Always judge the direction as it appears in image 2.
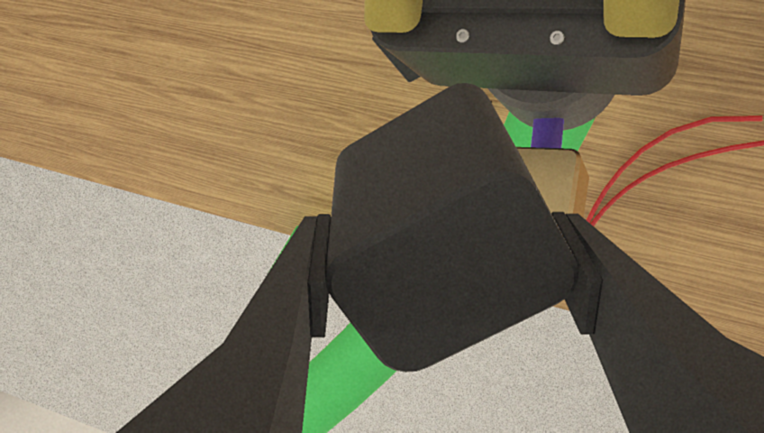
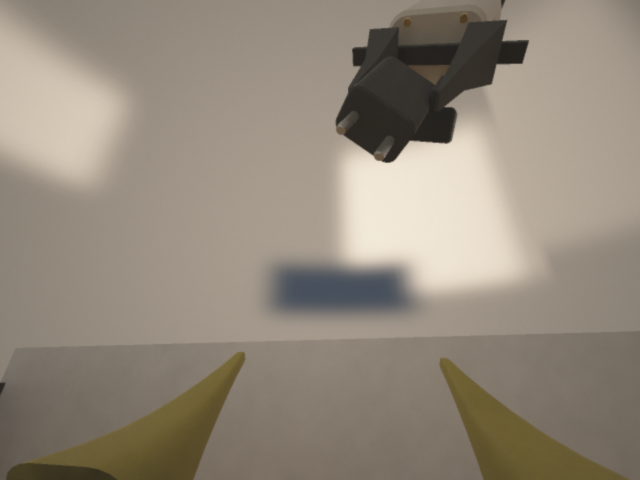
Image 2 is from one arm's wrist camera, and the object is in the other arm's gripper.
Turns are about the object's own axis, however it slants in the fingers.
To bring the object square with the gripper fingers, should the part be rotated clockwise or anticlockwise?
anticlockwise
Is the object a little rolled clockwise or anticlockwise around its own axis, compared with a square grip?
clockwise
